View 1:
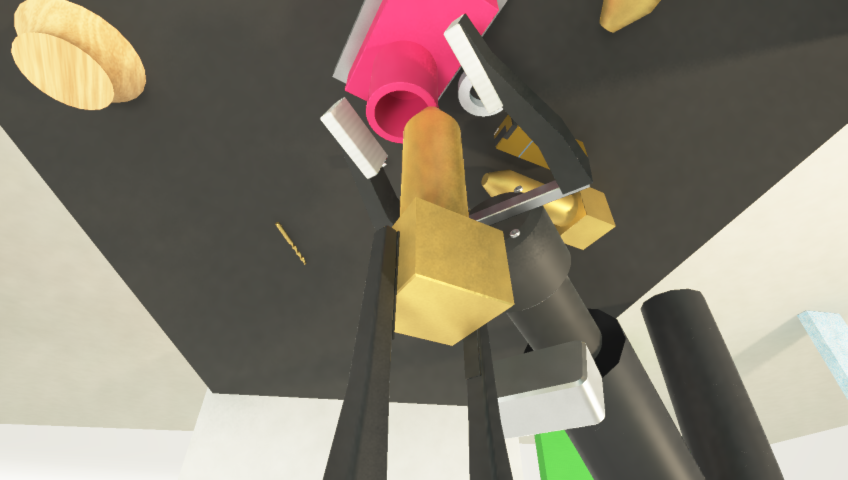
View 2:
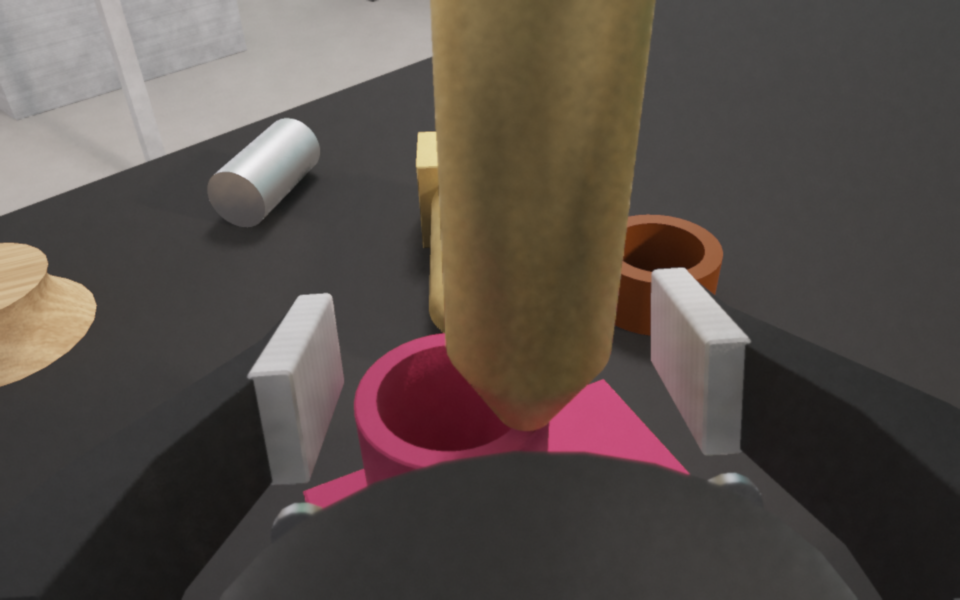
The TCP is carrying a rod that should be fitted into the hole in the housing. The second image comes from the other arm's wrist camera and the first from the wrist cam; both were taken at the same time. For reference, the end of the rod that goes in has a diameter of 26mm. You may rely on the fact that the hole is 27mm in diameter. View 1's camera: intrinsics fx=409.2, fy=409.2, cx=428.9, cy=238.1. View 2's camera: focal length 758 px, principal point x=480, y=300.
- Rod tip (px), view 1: x=431, y=114
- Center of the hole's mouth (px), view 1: x=402, y=115
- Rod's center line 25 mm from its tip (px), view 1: x=432, y=148
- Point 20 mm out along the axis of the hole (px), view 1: x=400, y=142
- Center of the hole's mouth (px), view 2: x=452, y=393
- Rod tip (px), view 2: x=525, y=410
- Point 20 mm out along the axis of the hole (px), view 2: x=446, y=304
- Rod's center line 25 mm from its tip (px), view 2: x=529, y=291
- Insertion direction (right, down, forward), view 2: [0.02, 0.80, 0.60]
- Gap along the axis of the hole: 2.0 mm
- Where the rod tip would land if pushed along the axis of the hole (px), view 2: x=525, y=418
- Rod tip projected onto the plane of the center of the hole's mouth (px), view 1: x=431, y=112

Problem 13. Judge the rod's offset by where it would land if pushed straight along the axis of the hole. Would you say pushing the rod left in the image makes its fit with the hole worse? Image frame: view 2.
No

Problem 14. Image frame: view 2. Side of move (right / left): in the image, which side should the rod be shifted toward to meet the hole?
Left

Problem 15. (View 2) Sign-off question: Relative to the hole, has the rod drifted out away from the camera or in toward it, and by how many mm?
In toward the camera, 6.5 mm

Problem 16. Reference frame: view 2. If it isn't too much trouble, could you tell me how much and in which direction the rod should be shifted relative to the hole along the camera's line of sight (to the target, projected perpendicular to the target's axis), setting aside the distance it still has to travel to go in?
6.5 mm away from the camera

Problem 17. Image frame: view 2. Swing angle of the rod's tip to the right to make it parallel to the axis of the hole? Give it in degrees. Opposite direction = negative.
1
